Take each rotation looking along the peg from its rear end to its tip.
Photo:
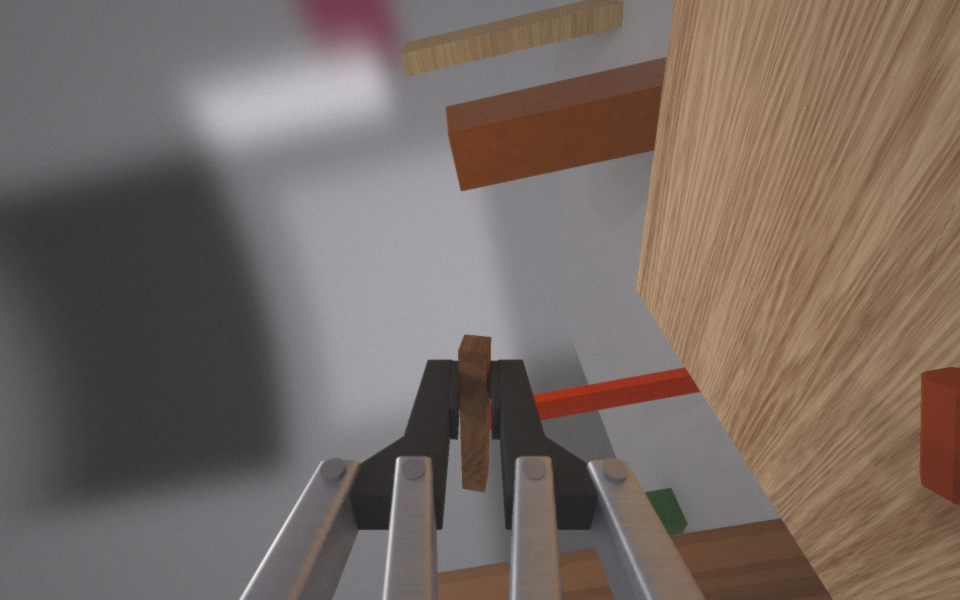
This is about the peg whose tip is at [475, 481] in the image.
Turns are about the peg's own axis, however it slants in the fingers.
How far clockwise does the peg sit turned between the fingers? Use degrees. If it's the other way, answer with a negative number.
10.3
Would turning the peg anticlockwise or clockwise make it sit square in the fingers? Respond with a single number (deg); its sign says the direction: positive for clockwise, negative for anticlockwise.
-10.3
